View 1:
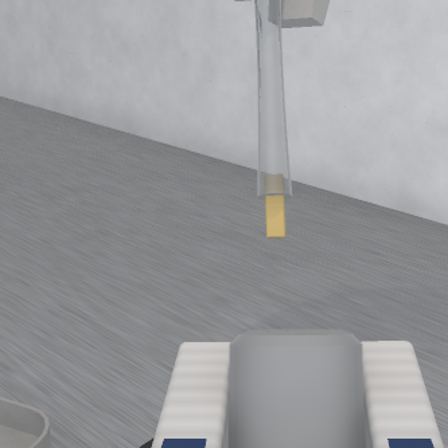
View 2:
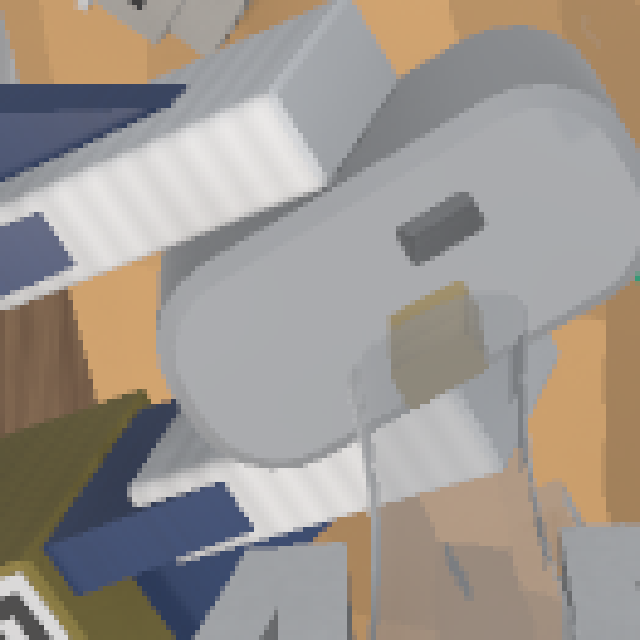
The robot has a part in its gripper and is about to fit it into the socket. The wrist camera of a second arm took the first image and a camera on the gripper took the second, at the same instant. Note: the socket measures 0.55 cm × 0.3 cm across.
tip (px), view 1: (276, 237)
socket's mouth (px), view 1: (277, 331)
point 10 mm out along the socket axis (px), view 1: (277, 258)
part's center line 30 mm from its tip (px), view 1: (268, 34)
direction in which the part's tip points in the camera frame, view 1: [0.04, 0.98, -0.19]
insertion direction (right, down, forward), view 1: [0.01, 0.97, -0.23]
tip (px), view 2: (433, 314)
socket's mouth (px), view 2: (440, 228)
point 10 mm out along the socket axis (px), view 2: (455, 283)
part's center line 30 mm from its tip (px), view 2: (455, 543)
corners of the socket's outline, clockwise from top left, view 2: (391, 230), (466, 187), (489, 226), (414, 268)
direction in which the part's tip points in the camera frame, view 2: [-0.01, -0.40, 0.92]
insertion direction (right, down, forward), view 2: [-0.06, -0.40, 0.91]
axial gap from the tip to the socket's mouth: 12.8 mm
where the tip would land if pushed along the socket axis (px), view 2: (416, 241)
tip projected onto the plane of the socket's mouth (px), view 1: (277, 331)
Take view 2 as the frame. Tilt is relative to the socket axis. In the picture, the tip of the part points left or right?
right
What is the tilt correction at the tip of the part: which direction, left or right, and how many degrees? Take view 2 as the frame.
Left, 3°
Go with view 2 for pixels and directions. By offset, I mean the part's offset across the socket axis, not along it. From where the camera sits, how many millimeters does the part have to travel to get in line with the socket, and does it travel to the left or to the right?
1.7 mm, to the right
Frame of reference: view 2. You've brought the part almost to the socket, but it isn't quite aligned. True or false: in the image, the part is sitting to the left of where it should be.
True
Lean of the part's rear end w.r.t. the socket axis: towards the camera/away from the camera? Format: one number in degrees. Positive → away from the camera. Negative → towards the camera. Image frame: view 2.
-1
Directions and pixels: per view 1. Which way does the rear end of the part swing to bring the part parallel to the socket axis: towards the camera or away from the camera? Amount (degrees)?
away, 2 degrees
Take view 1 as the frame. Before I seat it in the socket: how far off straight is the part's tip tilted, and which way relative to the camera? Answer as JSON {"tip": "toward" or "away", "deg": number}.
{"tip": "away", "deg": 2}
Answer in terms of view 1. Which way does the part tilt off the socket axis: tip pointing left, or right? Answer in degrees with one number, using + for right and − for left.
2
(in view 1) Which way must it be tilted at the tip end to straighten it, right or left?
left
